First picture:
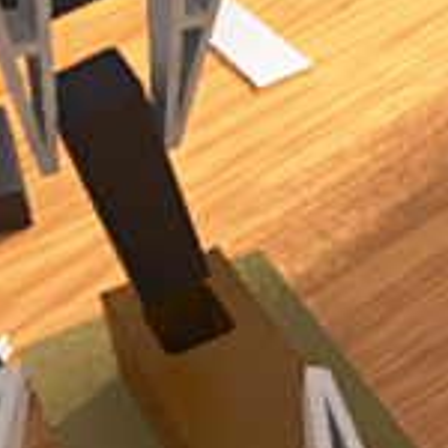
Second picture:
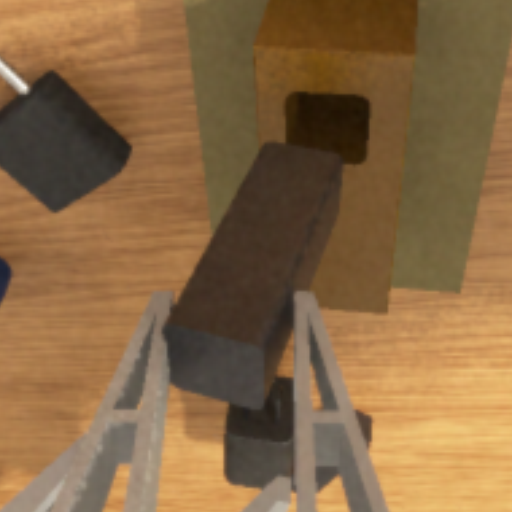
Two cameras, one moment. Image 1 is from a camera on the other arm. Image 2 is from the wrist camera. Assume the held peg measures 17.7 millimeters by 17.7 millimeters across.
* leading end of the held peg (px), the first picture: (165, 268)
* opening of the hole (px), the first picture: (187, 318)
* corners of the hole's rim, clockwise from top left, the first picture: (137, 308), (205, 279), (239, 328), (168, 359)
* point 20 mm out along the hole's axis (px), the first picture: (178, 261)
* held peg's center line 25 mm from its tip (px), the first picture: (133, 192)
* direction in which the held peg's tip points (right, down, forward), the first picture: [0.24, 0.58, 0.78]
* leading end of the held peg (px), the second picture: (301, 180)
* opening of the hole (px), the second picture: (326, 129)
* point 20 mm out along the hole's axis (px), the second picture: (317, 183)
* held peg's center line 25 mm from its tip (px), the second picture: (265, 257)
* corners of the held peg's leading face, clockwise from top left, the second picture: (262, 139), (344, 155), (338, 220), (262, 204)
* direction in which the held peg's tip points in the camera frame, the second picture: [0.30, -0.67, 0.68]
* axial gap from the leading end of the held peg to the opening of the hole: 19 mm
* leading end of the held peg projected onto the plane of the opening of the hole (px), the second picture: (311, 128)
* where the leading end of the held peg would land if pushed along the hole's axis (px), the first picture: (174, 323)
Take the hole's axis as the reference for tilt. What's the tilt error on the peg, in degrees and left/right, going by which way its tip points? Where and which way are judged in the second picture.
9° right
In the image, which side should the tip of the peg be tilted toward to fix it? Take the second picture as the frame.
Left
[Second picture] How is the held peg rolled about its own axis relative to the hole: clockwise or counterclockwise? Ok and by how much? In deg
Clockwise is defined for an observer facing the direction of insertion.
2° clockwise
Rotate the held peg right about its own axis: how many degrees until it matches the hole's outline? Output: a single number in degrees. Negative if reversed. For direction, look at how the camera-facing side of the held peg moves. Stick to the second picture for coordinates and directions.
-2
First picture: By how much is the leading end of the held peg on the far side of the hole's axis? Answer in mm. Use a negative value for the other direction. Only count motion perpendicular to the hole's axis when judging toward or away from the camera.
-1
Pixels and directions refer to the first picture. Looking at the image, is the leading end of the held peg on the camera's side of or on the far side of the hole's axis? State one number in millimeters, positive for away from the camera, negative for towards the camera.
-1
